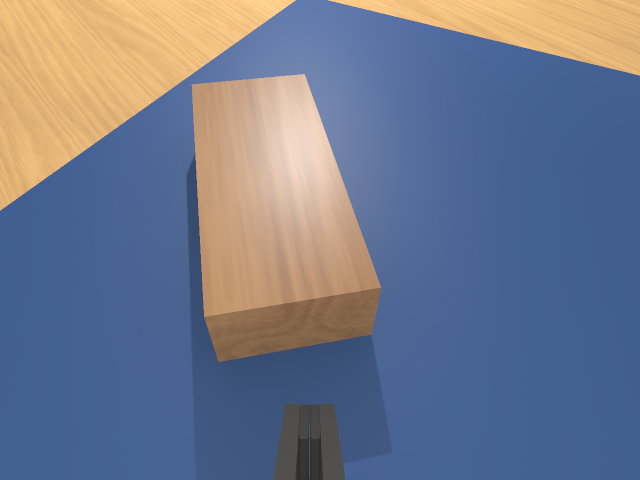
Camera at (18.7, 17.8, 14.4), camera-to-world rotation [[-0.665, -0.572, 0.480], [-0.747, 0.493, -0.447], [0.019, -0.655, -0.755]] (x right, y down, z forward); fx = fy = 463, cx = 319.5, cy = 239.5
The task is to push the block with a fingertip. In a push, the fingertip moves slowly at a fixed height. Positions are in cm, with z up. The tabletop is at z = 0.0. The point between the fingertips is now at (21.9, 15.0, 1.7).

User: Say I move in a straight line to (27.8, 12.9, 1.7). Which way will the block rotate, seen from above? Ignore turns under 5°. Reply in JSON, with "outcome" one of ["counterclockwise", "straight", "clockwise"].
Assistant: {"outcome": "clockwise"}

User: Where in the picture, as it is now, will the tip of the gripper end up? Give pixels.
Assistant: (243, 259)

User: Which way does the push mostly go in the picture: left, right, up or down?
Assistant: up
